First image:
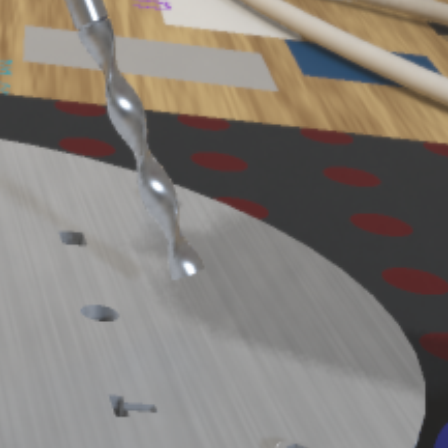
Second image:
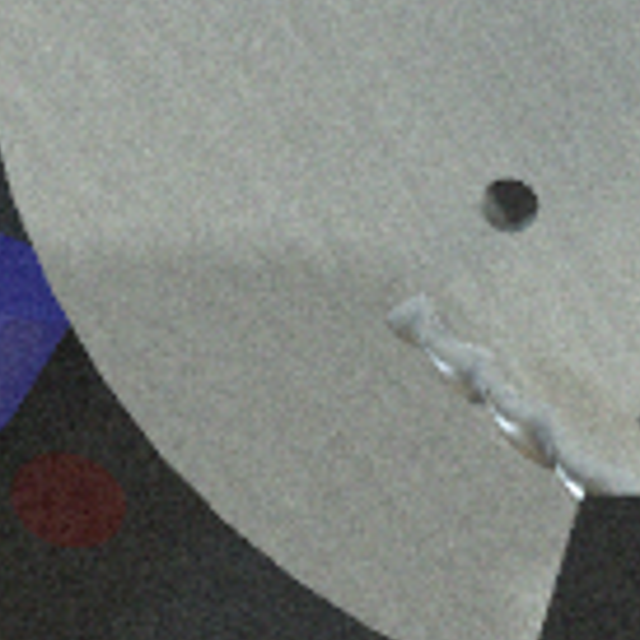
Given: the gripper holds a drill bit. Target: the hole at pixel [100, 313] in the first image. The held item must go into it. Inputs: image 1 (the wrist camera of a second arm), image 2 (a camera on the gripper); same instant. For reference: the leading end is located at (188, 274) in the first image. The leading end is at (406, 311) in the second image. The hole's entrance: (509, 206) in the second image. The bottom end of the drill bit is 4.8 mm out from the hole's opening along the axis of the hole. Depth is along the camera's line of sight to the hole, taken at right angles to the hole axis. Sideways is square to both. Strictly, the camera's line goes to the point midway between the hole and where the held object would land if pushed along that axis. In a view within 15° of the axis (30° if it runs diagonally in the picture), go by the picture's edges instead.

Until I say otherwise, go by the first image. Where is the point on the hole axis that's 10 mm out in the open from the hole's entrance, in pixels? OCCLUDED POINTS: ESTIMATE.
(114, 230)
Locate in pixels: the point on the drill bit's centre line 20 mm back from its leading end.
(124, 107)
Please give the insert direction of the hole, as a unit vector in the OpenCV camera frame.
[-0.10, 0.89, 0.45]
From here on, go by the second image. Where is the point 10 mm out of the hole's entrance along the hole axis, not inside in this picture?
(492, 257)
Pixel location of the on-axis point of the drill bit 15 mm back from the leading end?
(497, 394)
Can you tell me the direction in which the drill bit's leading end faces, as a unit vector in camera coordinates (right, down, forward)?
[-0.57, -0.40, 0.72]
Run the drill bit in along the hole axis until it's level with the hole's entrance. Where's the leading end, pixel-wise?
(416, 285)
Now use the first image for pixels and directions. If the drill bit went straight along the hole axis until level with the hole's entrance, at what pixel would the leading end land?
(181, 312)
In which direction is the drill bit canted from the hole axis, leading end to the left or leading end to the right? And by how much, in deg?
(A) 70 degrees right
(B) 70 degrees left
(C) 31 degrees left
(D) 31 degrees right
D
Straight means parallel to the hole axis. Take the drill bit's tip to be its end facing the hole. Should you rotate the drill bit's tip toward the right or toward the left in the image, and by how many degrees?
Toward the left, 31°
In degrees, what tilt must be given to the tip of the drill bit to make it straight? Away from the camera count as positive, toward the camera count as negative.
+13°
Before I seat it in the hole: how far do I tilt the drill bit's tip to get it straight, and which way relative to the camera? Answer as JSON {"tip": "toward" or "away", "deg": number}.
{"tip": "away", "deg": 13}
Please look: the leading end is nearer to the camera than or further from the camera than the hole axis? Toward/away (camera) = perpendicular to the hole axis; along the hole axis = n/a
Further
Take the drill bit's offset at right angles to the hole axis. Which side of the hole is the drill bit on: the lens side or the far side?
the far side
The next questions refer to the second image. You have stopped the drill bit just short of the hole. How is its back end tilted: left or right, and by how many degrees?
Right, 31°
